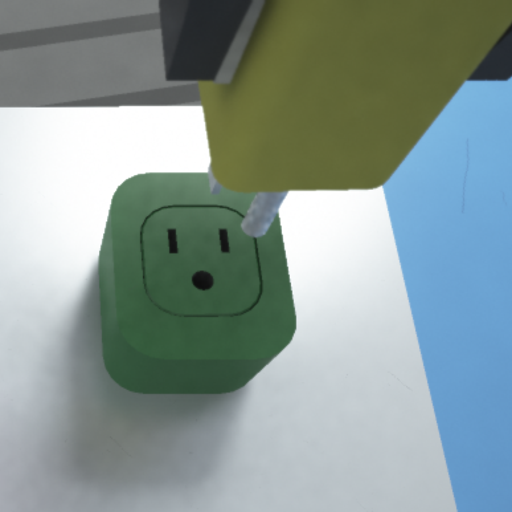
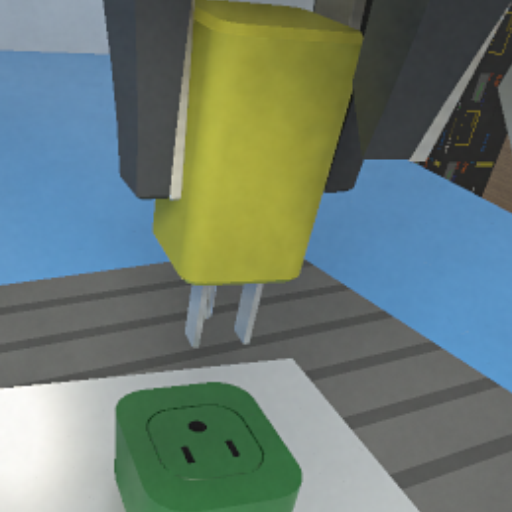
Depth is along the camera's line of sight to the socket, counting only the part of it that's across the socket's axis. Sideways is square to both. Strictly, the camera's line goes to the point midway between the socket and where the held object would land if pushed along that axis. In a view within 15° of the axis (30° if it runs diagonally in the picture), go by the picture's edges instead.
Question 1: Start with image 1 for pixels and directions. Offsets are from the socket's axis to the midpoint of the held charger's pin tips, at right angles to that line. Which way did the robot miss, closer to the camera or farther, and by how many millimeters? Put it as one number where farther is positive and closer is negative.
-5.4 mm

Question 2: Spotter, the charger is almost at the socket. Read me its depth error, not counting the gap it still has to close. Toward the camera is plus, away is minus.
+5.4 mm

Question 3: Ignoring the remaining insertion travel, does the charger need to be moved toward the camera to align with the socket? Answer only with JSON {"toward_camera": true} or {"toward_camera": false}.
{"toward_camera": false}

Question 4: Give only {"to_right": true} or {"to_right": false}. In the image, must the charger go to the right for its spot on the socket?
{"to_right": false}

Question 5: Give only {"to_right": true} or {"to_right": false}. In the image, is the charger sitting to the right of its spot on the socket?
{"to_right": true}

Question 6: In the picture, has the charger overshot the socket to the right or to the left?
It has overshot to the right.

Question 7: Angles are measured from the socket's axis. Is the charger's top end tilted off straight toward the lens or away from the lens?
Away from the lens, 2 degrees.

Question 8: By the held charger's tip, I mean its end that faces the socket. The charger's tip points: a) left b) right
b

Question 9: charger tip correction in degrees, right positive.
-3

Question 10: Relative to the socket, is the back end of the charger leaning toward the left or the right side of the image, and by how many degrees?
Toward the left side, 3 degrees
